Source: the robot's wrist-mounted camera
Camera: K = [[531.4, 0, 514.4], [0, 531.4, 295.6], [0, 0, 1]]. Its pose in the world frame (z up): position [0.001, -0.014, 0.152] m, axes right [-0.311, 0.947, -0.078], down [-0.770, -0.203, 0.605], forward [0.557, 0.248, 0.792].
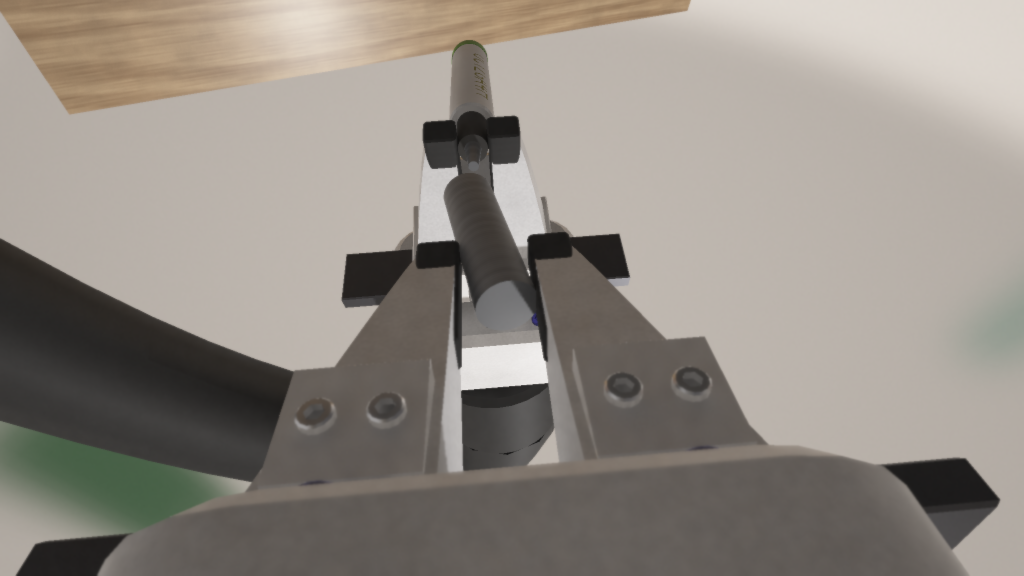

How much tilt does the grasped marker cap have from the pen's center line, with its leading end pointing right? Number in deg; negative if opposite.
-9

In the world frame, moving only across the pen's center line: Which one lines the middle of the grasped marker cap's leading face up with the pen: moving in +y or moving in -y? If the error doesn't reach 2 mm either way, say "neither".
neither

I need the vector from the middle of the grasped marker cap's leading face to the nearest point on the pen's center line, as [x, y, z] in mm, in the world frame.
[0.3, 1.6, -2.7]

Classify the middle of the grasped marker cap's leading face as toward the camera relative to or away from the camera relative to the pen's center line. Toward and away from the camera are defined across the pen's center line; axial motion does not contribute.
Away

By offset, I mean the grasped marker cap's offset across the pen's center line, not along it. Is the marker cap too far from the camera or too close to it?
Too far from the camera, by 3 mm.

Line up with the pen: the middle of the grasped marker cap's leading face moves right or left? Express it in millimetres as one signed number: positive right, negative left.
2

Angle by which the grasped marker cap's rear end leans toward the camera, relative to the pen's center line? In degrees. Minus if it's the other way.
0

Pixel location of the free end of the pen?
(473, 166)

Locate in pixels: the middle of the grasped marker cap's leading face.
(467, 194)

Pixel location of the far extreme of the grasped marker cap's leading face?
(468, 216)

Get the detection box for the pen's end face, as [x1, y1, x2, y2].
[468, 161, 478, 171]

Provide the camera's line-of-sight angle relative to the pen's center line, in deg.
26 deg

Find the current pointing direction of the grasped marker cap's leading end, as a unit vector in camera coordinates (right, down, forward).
[-0.24, -0.63, 0.74]

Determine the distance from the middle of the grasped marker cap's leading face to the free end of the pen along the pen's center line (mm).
10 mm

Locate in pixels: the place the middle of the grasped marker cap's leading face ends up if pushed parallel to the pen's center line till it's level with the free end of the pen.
(467, 176)

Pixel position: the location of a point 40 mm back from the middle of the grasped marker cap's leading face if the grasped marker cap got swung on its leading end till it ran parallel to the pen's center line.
(469, 301)

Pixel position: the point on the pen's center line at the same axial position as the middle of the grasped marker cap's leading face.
(474, 184)

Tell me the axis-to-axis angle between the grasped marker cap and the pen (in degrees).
9 deg

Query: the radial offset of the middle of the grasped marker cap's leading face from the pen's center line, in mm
3 mm
